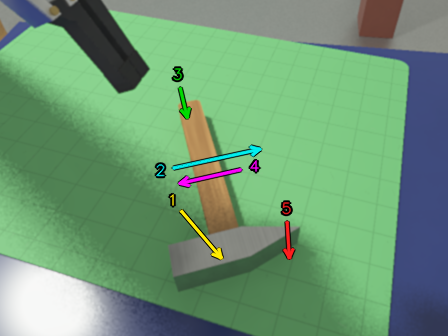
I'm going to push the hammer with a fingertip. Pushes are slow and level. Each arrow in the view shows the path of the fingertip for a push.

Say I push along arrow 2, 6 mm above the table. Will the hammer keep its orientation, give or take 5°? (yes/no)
no
